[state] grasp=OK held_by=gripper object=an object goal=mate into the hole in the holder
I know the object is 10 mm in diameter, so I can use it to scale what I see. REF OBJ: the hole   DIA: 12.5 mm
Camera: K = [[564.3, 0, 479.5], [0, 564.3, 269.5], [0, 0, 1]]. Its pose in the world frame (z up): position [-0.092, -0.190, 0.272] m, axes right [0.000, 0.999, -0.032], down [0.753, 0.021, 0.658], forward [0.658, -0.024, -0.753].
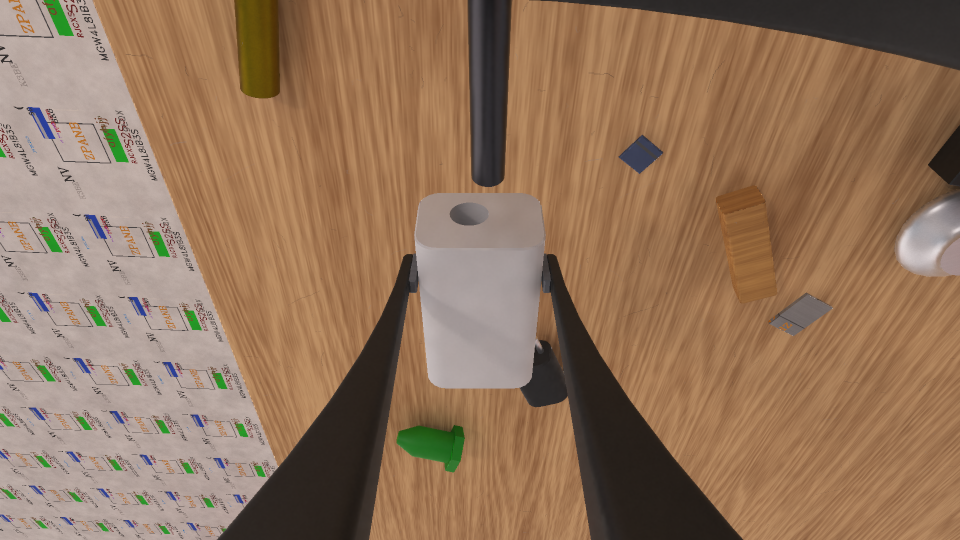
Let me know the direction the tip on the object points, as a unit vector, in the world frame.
[0.98, 0.00, -0.19]

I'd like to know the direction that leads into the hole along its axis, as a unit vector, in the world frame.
[1.00, 0.00, -0.01]

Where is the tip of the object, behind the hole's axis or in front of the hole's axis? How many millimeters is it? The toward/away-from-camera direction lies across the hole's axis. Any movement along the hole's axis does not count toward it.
In front, 2 mm

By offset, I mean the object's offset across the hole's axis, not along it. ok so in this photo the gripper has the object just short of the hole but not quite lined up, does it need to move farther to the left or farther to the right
farther to the left

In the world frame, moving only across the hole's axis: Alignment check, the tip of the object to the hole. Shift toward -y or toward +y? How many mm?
-y, 6 mm

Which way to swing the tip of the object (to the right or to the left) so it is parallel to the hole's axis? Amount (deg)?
Left, 0.3 deg

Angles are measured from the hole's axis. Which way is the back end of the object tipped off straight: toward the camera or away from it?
The back end is tipped toward the camera.

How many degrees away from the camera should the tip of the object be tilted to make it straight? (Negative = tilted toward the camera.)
-10.7°
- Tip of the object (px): (487, 178)
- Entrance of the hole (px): (469, 213)
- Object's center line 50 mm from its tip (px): (489, 16)
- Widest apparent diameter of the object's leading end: 24 px
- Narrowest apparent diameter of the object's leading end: 17 px
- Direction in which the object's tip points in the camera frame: [0.00, 0.61, 0.79]
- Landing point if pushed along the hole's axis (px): (487, 217)
